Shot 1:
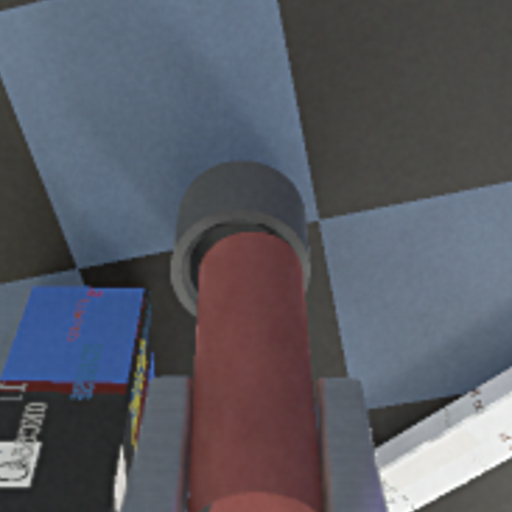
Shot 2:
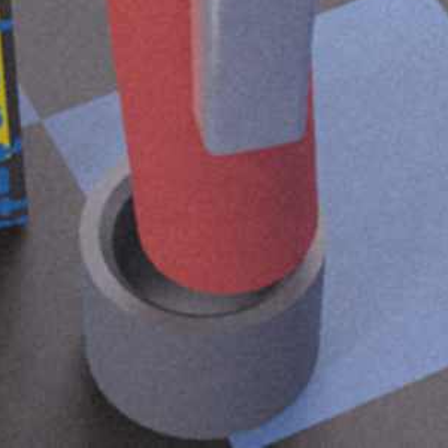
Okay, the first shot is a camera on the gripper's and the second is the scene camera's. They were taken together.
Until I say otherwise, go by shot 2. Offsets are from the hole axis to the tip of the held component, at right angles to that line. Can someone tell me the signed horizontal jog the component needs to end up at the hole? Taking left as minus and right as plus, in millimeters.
-2.3 mm
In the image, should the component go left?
Yes
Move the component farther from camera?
Yes
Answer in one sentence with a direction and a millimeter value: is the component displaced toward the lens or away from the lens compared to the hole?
It is displaced 1.3 mm toward the lens.
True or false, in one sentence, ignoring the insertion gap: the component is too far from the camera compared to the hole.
False, it is not too far from the camera.
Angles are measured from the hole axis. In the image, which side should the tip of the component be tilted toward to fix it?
Left
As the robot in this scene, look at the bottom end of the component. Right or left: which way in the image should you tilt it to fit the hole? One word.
left
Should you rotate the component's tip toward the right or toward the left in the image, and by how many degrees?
Toward the left, 4°
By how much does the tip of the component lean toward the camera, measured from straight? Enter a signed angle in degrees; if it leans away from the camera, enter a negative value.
-2°
